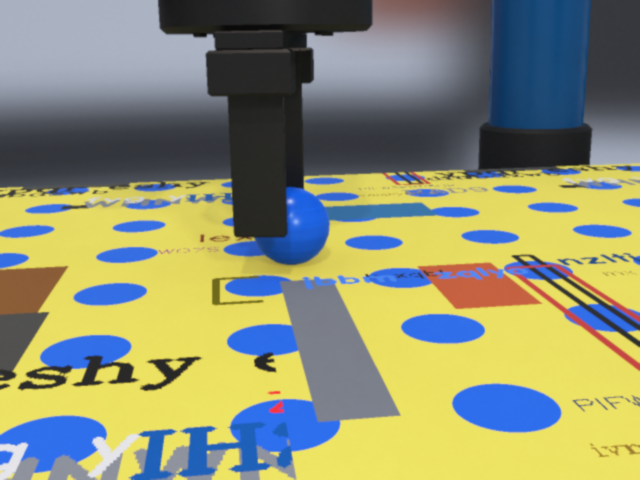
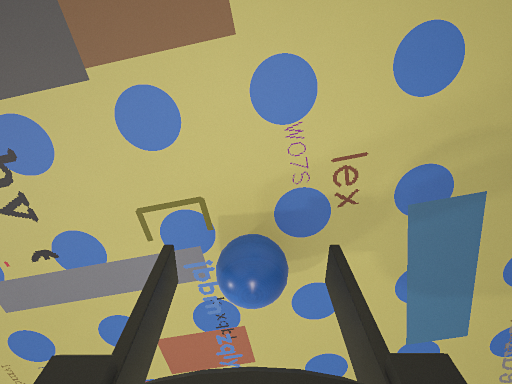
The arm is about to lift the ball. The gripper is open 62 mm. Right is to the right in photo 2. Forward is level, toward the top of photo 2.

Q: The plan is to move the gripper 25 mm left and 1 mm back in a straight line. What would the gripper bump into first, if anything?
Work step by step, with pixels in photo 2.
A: Path of the gripper's tip: (251, 262) to (191, 265)
Height above the table: 19 mm to 19 mm
After 16 mm, a finger hits the ball at (287, 275).
Answer: The ball
